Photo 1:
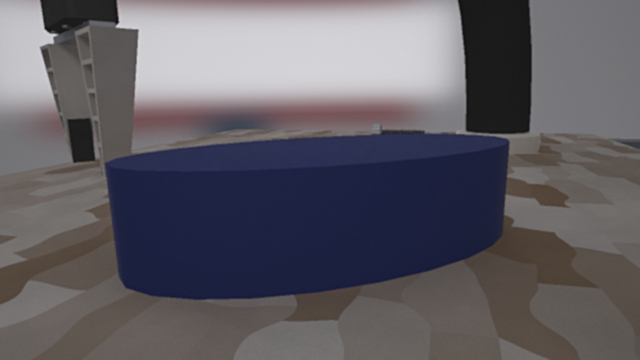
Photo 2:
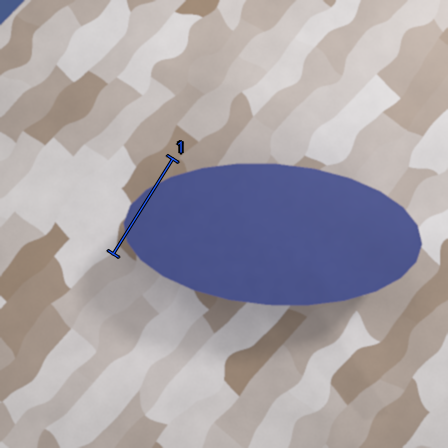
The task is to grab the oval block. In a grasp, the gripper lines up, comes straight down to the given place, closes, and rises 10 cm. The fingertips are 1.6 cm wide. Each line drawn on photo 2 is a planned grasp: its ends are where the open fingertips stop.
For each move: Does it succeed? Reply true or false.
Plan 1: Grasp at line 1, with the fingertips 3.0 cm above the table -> false
